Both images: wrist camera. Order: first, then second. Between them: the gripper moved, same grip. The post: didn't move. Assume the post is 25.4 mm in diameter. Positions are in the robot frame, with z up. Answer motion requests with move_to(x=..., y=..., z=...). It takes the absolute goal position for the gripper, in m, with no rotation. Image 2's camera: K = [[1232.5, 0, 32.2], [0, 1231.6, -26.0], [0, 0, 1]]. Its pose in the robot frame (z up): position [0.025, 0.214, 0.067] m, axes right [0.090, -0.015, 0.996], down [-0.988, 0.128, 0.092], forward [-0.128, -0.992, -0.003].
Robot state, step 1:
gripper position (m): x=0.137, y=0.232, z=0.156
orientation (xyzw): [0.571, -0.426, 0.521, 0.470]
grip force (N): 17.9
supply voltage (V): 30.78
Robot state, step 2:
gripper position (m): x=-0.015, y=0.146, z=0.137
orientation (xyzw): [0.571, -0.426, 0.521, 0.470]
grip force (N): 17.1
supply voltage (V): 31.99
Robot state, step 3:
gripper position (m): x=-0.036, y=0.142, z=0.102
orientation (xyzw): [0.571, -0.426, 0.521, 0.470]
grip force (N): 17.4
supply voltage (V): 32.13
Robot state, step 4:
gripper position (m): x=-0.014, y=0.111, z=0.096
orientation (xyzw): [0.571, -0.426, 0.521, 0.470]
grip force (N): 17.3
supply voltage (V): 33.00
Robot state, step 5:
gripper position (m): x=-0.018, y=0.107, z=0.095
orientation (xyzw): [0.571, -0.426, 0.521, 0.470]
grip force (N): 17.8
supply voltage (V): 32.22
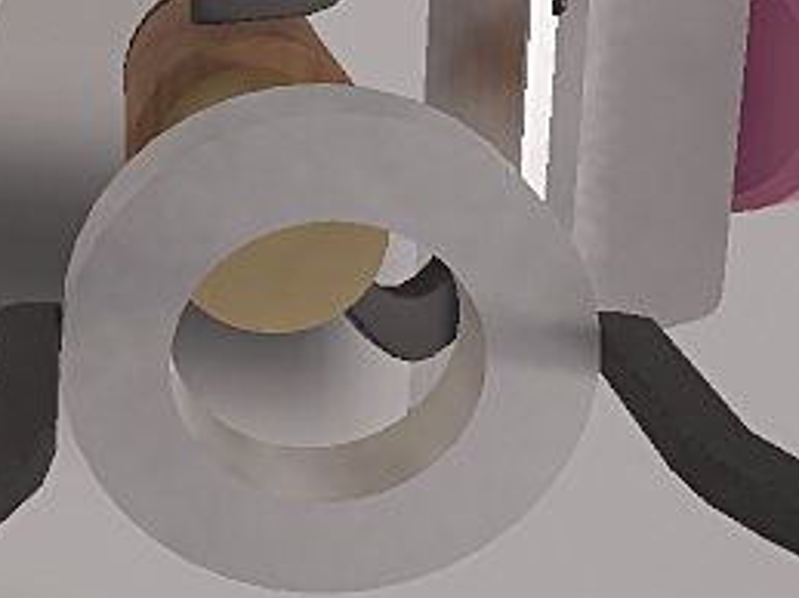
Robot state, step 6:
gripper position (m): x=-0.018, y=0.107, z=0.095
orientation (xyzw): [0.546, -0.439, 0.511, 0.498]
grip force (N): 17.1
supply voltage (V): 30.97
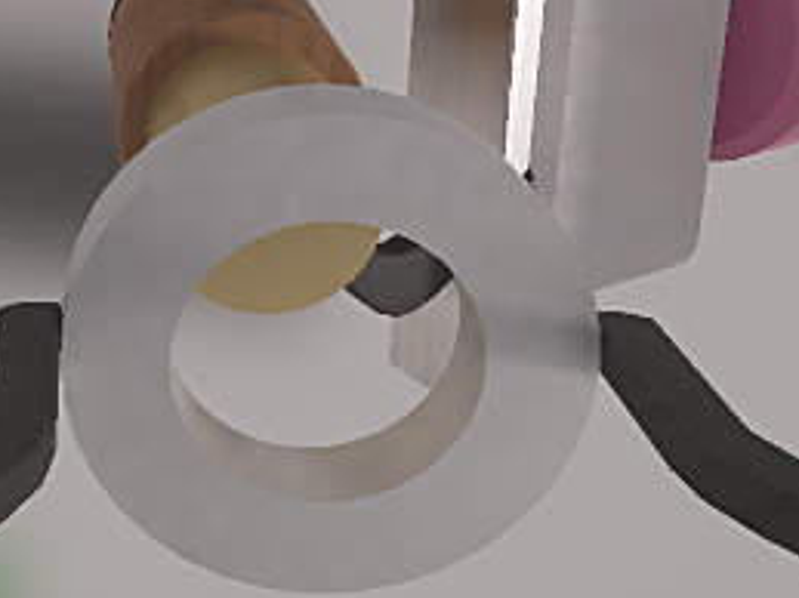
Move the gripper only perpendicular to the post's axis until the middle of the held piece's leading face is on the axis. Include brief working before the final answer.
Now at x=-0.018, y=0.107, z=0.095
Move by x=0.000, y=0.000, z=-0.001
x: -0.018 + 0.000 = -0.018
y: 0.107 + 0.000 = 0.107
z: 0.095 - 0.001 = 0.094
Final answer: move_to(x=-0.018, y=0.107, z=0.094)
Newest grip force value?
17.1 N
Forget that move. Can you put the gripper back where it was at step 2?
move_to(x=-0.015, y=0.146, z=0.137)
